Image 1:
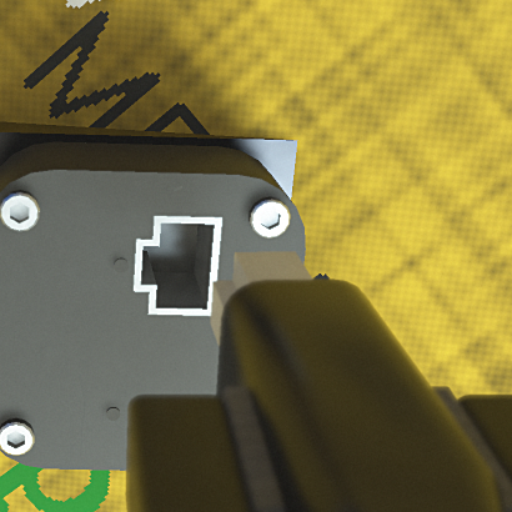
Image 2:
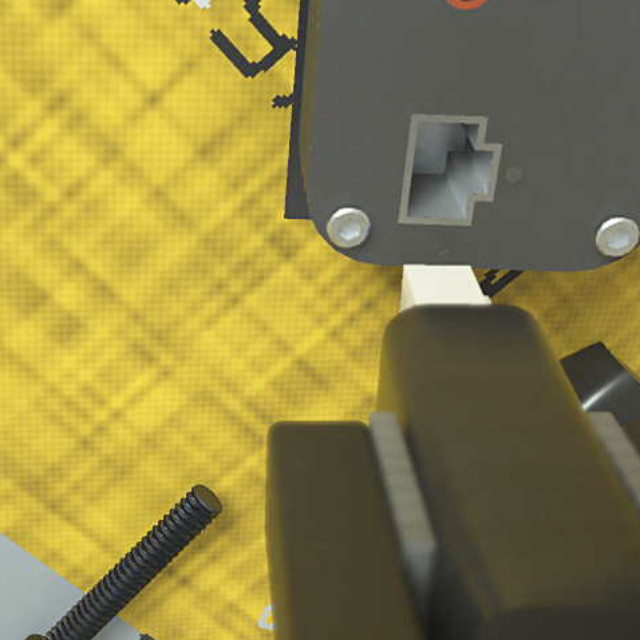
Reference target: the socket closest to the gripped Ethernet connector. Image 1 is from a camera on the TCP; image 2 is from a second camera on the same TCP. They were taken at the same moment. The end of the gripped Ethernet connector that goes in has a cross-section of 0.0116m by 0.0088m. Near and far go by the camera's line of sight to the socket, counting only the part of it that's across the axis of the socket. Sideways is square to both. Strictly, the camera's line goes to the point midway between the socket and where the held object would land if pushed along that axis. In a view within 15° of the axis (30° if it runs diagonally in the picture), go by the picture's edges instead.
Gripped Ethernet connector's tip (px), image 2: x=431, y=316
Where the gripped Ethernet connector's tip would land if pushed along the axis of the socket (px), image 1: x=223, y=227
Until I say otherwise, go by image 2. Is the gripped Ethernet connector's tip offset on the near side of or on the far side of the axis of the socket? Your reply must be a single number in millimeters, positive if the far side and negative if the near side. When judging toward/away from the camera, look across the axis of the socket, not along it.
+3
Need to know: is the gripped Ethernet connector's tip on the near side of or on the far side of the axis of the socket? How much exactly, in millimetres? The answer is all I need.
3 mm to the far side
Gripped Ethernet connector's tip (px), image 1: x=260, y=300
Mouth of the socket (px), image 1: x=184, y=266
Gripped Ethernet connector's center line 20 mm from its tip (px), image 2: x=464, y=415
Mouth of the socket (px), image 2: x=441, y=171
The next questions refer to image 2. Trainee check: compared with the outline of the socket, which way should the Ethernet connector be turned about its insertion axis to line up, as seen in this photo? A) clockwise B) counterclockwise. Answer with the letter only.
A
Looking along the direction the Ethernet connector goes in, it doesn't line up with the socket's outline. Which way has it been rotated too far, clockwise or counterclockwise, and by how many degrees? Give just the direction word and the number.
counterclockwise 2
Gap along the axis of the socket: 27 mm
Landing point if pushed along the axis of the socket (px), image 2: x=396, y=212
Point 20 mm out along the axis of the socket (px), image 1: x=204, y=321
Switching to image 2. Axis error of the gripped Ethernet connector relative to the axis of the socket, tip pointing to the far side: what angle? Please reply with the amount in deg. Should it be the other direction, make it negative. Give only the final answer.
+2
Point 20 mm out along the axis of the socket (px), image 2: x=473, y=239
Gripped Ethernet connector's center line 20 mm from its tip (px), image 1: x=301, y=384
